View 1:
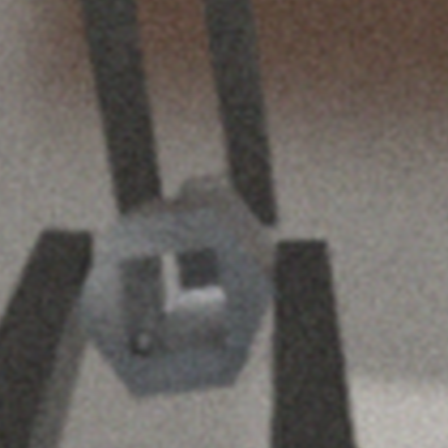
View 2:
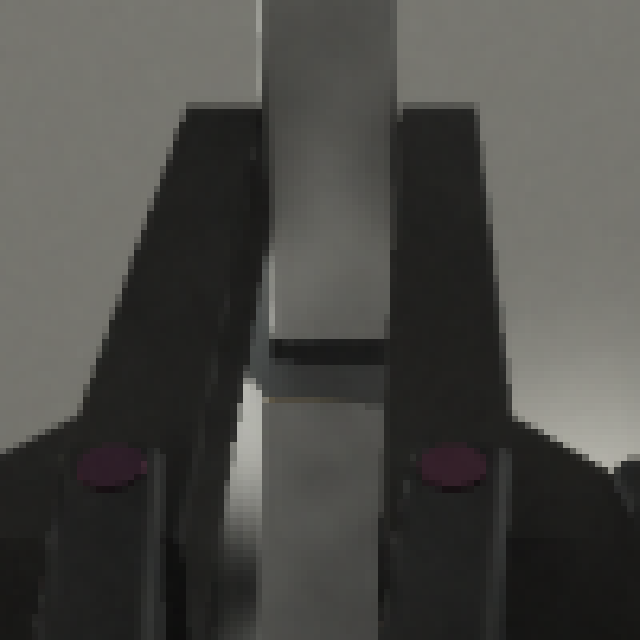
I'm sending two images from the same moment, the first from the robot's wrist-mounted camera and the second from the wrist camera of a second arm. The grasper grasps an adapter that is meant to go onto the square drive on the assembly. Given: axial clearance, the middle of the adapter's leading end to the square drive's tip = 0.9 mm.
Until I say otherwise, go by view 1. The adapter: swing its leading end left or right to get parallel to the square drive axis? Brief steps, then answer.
Leading end at x=201, y=263
30 mm back along its center line: x=186, y=285
If it were straight, that would be at x=195, y=282
The difference has a component of 9.5 px left
At about 6.9 px/mm, that's 9.5 / 6.9 = 1.4 mm
Its rear end leans asin(1.4 / 30) = 3° that way, so its leading end points right
Final answer: Left

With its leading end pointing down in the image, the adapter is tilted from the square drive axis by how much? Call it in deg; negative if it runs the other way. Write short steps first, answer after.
Leading end at x=201, y=263
30 mm back along its center line: x=186, y=285
If it were straight, that would be at x=195, y=282
The difference has a component of 2.9 px down in the image
At about 6.95 px/mm, that's 2.9 / 6.95 = 0.4 mm
Its rear end leans asin(0.4 / 30) = 1° that way, so its leading end points up in the image
Final answer: -1
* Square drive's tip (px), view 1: x=201, y=263
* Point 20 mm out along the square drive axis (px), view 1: x=198, y=275
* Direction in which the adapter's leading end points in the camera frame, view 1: [0.01, 0.05, 1.00]
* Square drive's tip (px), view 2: x=336, y=310
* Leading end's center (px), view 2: x=336, y=318
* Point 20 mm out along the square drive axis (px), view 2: x=339, y=457
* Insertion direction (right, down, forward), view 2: [0.01, -0.89, -0.46]
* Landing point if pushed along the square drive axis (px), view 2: x=336, y=311
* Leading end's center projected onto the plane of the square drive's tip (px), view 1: x=201, y=262
